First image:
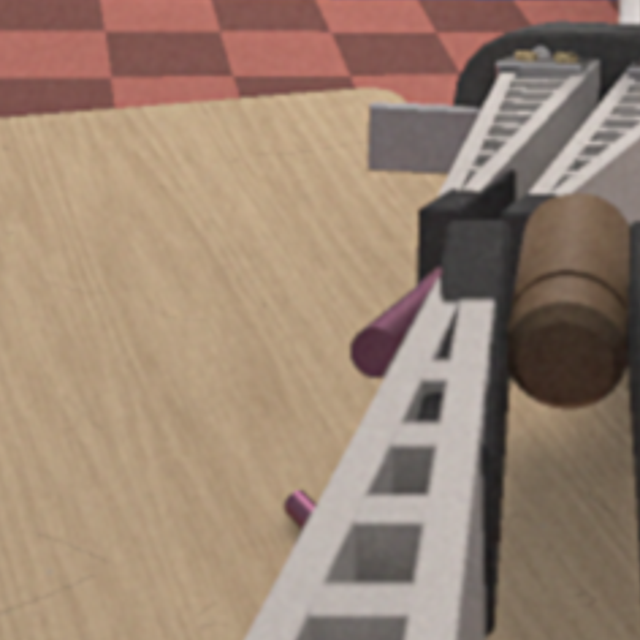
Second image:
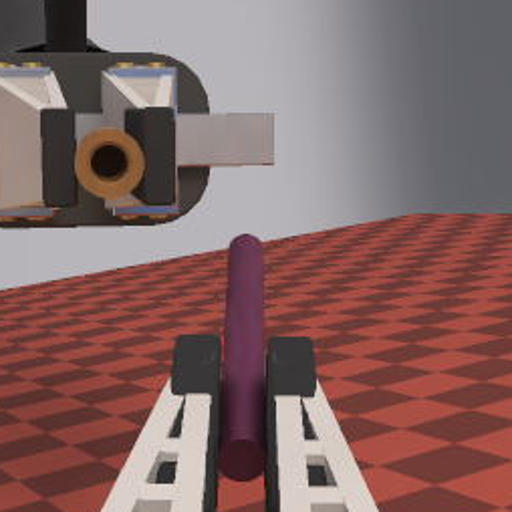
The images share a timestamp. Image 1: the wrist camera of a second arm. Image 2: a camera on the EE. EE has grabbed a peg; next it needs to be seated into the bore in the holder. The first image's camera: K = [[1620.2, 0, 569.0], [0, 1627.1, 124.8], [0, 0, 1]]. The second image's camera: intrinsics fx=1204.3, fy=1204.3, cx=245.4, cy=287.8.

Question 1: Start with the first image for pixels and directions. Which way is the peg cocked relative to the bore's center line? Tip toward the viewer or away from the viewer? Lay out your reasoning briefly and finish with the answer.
Tip at [374, 352]
10 mm back along its center line: [401, 330]
If it were straight, that would be at [389, 307]
The difference has a component of 17.7 px away from the viewer
At about 7.8 px/mm, that's 17.7 / 7.8 = 2.3 mm
Its rear end leans asin(2.3 / 10) = 13° that way, so its tip points toward the viewer
Answer: Toward
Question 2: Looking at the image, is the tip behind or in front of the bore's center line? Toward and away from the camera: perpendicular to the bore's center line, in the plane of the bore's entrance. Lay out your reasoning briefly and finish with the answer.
Tip at [374, 352], bore at [578, 241]
Gap along the axis ≈ 0.9 mm
Pushed straight in, it lands at [373, 357]
Its miss has a component of 157.0 px away from the viewer
Scale that way ≈ 8.5 px/mm
Offset = 157.0 / 8.5 = 18.5 mm
Answer: Behind
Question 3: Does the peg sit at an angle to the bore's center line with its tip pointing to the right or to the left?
Left
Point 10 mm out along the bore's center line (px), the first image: [582, 200]
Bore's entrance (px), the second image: [109, 163]
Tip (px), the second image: [245, 250]
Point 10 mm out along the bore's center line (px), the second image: [110, 166]
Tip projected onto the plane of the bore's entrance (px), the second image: [245, 249]
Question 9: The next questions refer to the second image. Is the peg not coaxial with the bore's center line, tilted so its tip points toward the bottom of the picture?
No
